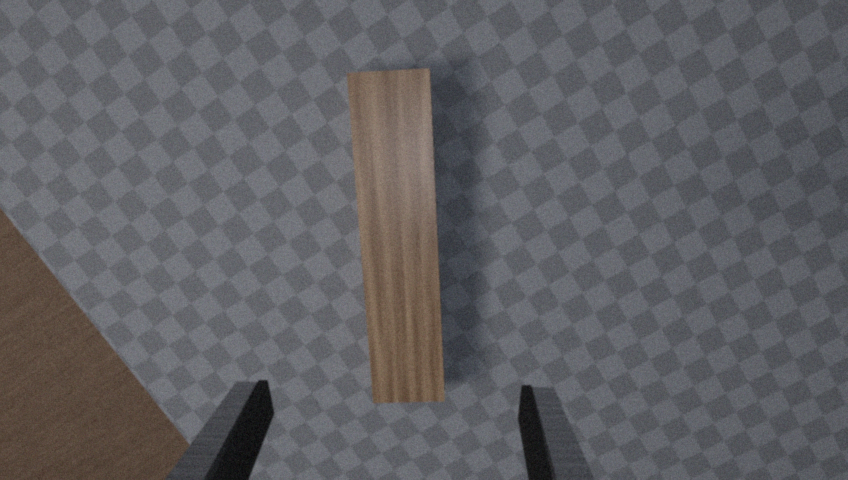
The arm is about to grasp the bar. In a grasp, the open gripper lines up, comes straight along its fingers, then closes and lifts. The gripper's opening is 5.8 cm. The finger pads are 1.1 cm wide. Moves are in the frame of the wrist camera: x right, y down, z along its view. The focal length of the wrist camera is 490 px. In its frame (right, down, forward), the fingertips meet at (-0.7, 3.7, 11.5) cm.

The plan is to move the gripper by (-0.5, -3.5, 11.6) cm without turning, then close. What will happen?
It's held firmly, and lifts cleanly.

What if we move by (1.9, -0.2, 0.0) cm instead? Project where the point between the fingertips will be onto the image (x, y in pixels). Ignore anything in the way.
(475, 388)

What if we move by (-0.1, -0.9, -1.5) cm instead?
(384, 376)

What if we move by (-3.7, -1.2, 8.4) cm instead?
(315, 302)
